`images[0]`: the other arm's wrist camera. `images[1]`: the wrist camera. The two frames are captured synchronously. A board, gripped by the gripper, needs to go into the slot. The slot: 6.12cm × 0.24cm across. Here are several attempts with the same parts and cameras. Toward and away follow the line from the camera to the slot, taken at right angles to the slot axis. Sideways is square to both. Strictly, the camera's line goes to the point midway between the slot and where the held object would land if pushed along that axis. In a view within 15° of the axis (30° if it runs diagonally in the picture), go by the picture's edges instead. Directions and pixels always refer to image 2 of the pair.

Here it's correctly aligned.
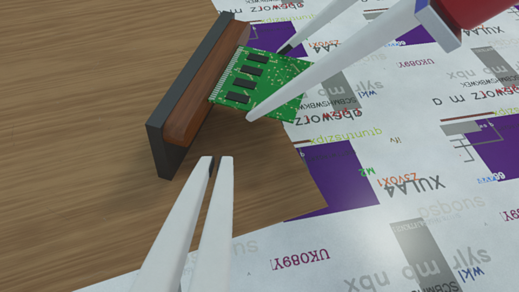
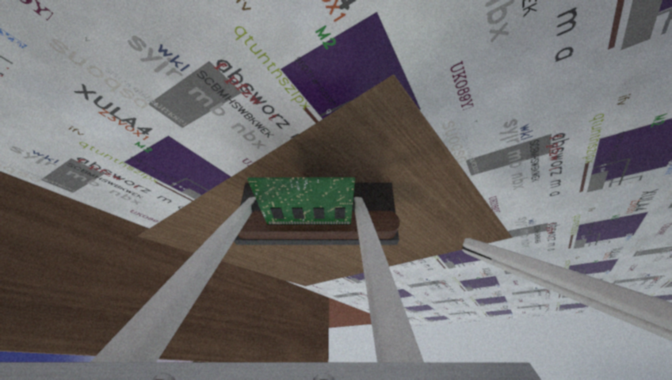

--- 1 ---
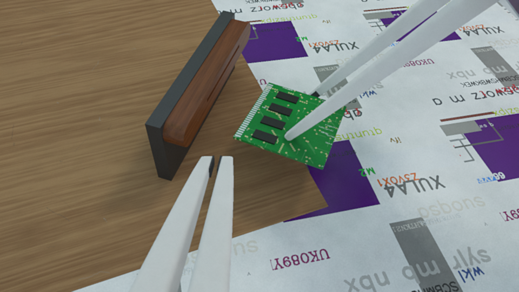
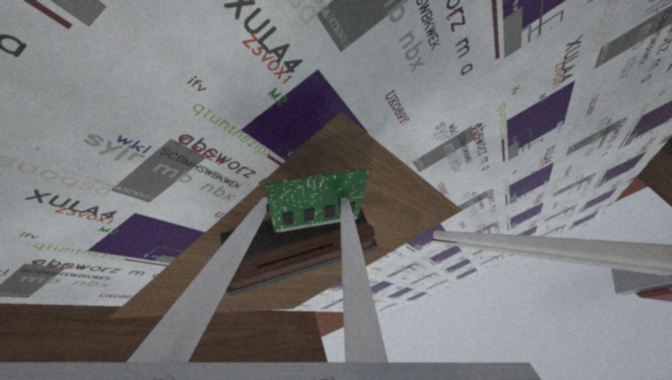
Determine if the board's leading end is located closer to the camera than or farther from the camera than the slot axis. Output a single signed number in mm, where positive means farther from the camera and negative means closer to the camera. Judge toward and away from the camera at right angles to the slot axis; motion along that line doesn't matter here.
7.7
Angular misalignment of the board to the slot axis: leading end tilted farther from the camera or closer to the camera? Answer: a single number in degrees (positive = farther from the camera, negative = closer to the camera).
-0.8
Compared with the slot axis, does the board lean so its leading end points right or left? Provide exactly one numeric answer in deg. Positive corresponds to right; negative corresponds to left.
-4.4

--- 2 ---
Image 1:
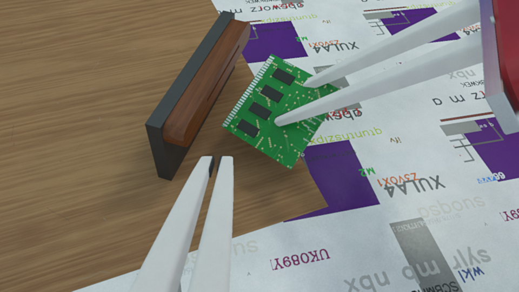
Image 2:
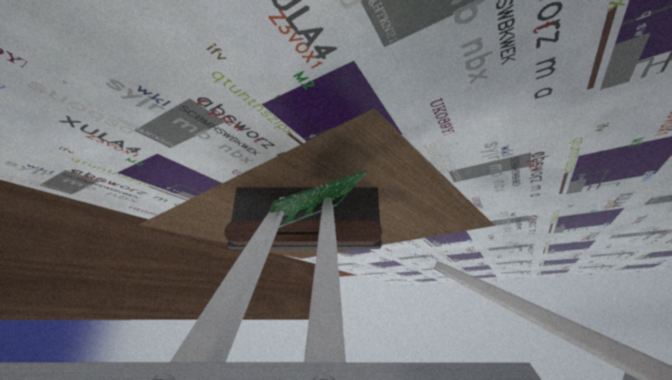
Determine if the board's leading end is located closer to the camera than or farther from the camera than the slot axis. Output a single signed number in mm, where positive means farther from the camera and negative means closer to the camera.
3.9
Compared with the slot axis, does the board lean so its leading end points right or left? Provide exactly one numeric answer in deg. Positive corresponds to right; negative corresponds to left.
-17.9
